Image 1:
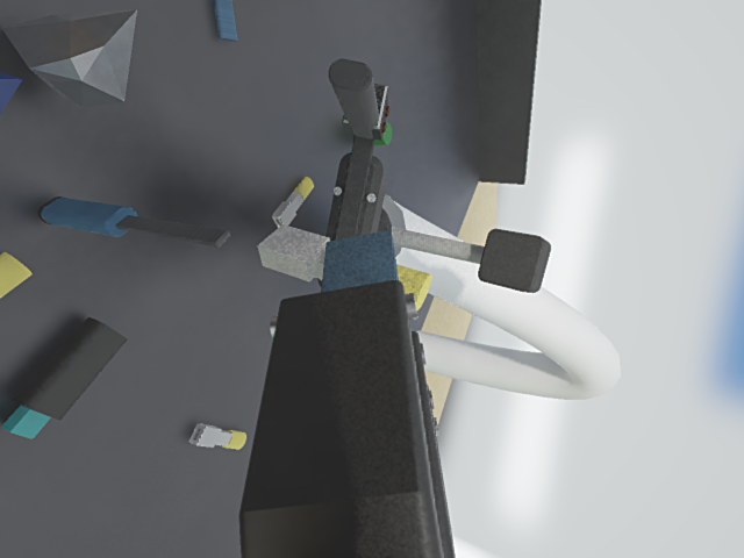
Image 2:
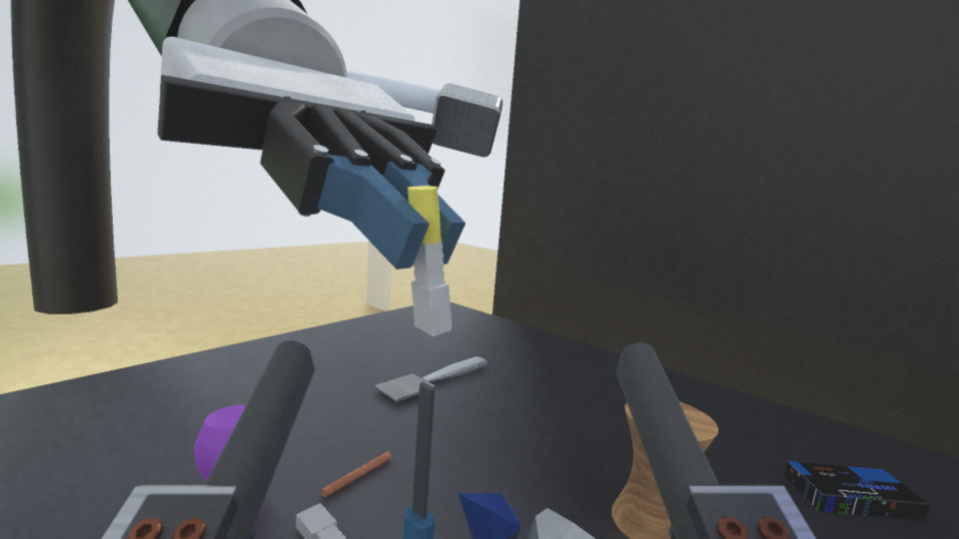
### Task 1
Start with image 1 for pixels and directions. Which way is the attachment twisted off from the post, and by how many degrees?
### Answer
Clockwise, 8°
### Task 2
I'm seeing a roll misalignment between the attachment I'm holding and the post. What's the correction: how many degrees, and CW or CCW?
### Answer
8° CCW
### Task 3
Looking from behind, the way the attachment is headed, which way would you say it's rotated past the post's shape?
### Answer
Clockwise.
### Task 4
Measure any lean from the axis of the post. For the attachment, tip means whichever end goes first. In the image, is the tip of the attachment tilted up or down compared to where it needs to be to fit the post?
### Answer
up
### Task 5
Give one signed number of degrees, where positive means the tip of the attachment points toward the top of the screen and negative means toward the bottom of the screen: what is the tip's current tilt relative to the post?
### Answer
7
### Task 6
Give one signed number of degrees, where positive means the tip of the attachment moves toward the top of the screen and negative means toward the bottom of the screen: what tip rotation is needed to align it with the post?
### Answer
-7
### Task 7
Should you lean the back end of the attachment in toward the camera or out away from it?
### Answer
toward
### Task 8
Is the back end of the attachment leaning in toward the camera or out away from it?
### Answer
away
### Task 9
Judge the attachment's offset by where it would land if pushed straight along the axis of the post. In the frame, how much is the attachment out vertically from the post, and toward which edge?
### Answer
0.8 mm, toward the top edge
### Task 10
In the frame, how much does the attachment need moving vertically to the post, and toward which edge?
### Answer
0.8 mm, toward the bottom edge
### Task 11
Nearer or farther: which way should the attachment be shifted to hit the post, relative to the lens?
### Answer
Farther
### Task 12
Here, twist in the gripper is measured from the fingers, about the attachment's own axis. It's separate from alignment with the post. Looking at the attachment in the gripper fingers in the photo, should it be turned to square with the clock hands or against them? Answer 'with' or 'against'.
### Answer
against
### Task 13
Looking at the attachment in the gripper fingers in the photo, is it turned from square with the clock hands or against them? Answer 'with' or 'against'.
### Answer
with
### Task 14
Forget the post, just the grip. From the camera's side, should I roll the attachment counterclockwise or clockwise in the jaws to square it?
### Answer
counterclockwise
